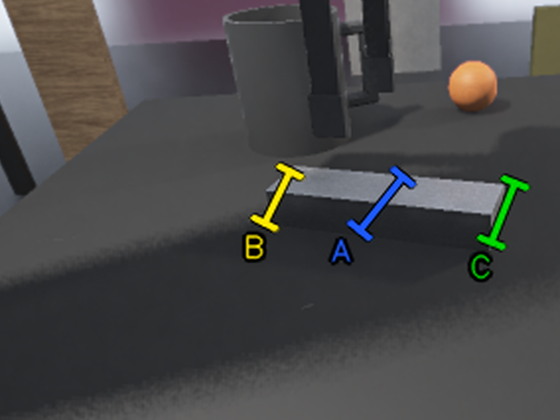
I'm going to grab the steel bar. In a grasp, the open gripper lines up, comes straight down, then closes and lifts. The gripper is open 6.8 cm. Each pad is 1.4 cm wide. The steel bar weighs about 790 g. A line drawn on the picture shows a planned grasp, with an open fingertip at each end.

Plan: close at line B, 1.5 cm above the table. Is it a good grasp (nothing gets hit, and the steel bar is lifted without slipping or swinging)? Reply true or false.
false
